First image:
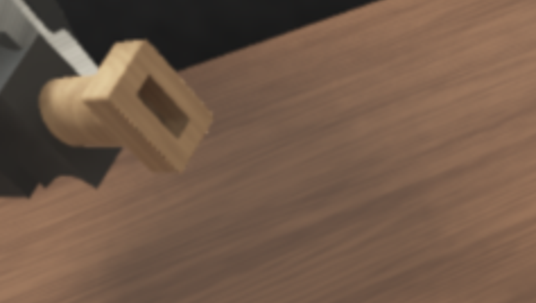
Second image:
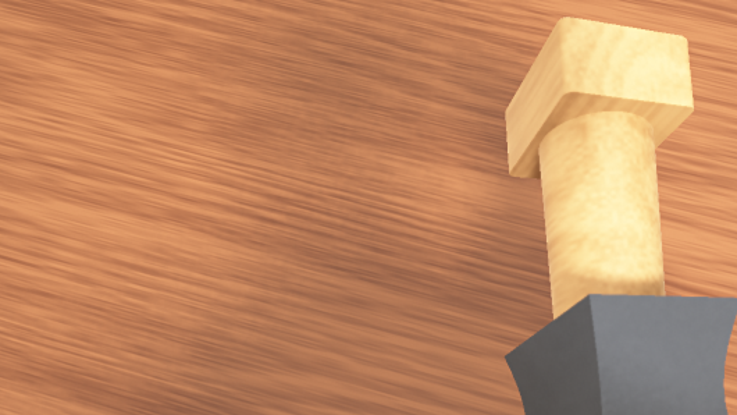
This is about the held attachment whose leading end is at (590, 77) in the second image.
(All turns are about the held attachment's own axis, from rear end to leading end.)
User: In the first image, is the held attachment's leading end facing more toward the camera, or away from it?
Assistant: Toward

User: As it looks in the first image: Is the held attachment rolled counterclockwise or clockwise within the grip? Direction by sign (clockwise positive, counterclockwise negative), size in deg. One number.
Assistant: -26.1

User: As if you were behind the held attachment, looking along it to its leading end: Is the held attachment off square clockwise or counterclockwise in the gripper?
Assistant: Clockwise

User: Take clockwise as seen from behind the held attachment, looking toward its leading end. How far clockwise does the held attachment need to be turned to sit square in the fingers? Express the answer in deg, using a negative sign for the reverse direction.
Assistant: -26.1

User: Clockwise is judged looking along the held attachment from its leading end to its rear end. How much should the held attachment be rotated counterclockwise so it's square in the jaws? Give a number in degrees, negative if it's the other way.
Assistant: -26.1
